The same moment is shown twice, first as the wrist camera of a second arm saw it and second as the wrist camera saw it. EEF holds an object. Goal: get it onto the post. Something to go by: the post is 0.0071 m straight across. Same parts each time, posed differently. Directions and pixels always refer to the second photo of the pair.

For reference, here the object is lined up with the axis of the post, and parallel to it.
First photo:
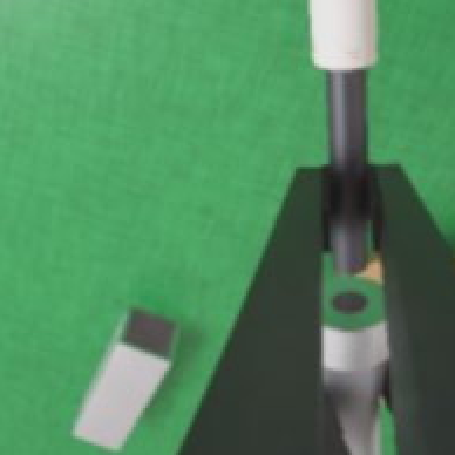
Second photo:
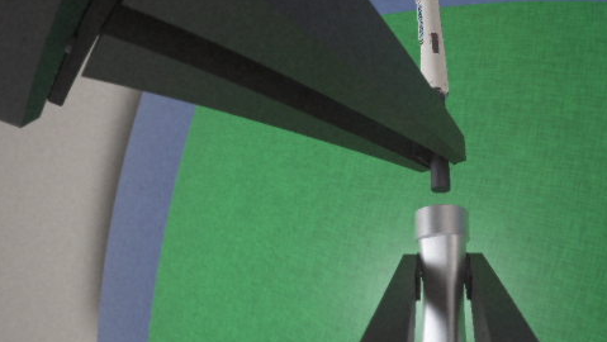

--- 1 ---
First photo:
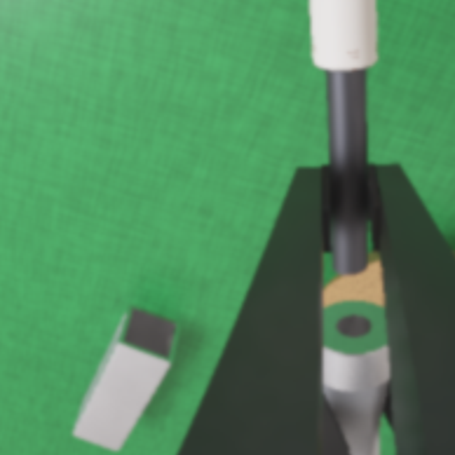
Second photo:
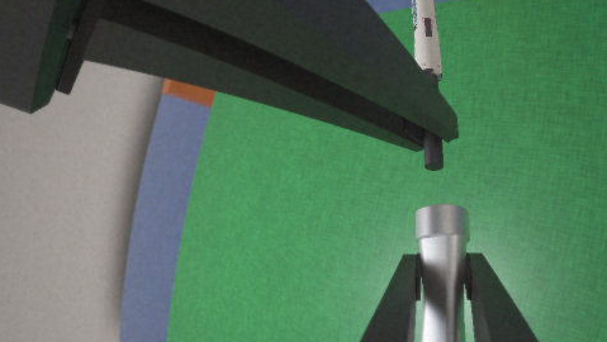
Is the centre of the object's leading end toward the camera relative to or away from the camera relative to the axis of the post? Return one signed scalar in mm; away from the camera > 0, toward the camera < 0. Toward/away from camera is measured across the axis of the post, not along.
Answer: +1.8
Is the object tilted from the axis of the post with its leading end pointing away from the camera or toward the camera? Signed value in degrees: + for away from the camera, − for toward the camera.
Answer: -0.7
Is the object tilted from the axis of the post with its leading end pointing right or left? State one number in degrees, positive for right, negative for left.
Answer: +0.4
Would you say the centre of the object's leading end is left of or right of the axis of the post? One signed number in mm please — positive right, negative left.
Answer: +2.2
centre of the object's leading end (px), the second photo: (442, 213)
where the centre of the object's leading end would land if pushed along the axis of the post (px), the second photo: (440, 168)
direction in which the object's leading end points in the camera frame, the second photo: [0.03, -0.96, 0.28]

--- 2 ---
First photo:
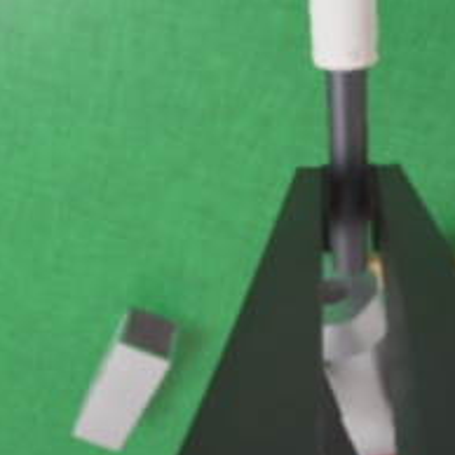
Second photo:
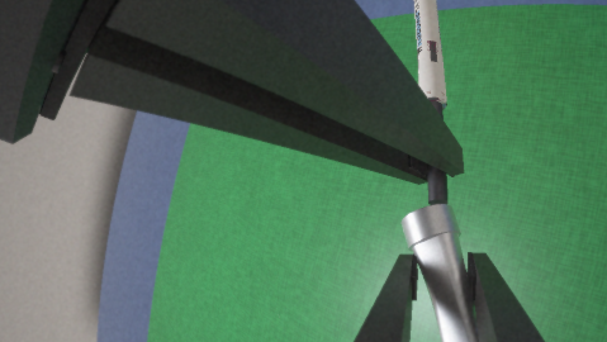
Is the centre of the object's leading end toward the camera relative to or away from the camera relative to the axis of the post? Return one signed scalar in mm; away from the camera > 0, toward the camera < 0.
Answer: 0.0
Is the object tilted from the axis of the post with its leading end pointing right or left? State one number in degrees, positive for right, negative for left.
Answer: -15.6
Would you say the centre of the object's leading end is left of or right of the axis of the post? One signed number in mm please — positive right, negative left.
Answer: -4.2
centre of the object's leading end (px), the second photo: (426, 215)
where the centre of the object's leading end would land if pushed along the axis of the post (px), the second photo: (426, 203)
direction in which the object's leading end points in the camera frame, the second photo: [-0.24, -0.92, 0.31]

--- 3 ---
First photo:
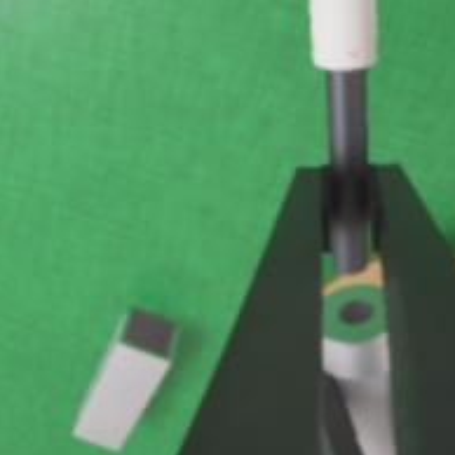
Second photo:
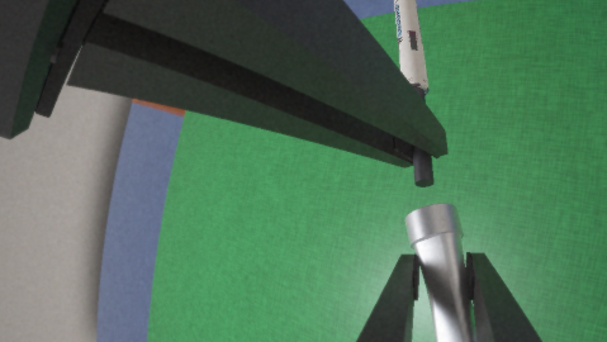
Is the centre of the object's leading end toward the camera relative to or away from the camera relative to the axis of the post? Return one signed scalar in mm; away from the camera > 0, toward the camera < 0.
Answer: 0.0
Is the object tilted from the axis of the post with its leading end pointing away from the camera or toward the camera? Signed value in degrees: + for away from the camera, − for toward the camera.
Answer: +0.7
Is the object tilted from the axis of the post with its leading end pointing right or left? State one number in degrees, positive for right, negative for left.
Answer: -8.3
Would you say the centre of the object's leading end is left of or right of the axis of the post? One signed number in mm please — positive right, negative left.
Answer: +1.4
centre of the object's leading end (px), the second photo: (430, 214)
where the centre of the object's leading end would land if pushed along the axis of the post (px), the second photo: (428, 183)
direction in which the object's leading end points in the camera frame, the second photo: [-0.16, -0.93, 0.33]

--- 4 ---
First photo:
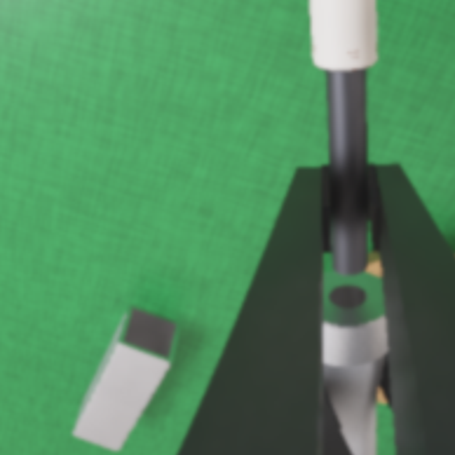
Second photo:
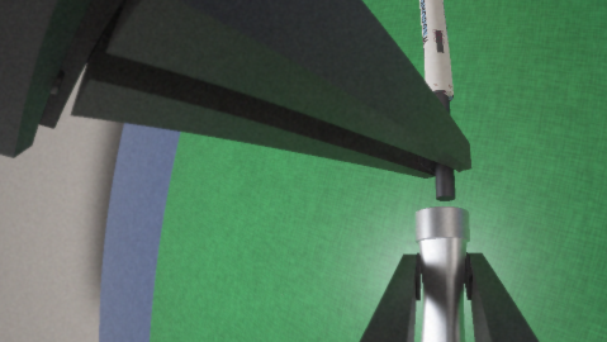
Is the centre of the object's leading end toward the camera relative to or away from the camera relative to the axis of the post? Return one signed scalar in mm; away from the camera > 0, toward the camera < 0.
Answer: -1.9
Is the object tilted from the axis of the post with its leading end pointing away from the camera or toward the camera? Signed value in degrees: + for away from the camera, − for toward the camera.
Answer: -1.3
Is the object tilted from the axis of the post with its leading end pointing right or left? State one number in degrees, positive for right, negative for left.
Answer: +0.2
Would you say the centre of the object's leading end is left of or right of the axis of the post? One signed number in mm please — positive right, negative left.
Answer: -1.5
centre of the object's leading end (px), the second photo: (442, 212)
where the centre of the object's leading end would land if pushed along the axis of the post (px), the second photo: (441, 197)
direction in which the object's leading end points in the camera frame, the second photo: [0.01, -0.98, 0.19]
